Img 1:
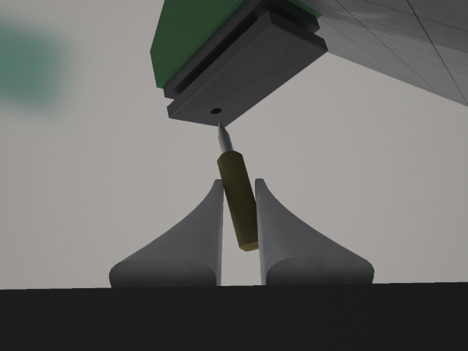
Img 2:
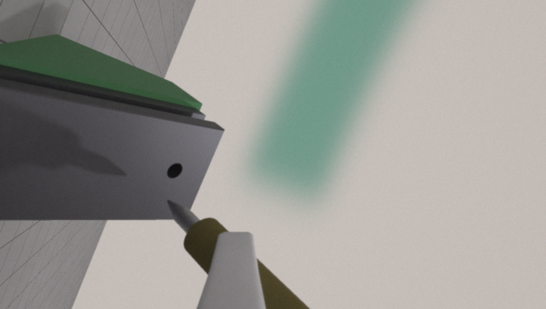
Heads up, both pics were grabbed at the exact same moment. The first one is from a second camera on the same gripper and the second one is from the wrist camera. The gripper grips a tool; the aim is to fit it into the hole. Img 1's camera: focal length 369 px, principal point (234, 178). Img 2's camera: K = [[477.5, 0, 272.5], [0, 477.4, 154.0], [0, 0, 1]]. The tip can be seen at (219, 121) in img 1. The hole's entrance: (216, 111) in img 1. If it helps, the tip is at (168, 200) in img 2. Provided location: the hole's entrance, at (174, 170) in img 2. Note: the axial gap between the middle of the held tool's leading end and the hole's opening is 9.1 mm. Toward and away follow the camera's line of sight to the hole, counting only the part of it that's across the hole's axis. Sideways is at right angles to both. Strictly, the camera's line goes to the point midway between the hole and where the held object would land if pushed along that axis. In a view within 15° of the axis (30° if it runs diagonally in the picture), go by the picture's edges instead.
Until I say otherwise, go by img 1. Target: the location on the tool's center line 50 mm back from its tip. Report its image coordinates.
(249, 231)
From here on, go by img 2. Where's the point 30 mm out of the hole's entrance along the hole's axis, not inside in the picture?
(232, 225)
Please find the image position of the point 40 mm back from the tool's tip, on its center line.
(253, 288)
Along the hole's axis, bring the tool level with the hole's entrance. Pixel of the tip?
(152, 184)
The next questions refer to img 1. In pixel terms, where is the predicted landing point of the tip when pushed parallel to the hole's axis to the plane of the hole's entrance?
(215, 102)
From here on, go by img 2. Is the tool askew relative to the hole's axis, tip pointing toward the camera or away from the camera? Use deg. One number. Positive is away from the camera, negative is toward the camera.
1
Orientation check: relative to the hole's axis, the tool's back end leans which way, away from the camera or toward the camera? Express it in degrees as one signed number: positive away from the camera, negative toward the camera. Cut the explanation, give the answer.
-1
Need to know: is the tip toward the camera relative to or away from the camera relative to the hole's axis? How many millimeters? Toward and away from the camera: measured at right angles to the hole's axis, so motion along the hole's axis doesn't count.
Toward, 2.2 mm
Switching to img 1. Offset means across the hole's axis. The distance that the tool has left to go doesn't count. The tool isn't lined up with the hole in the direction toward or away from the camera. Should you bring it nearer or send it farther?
Farther
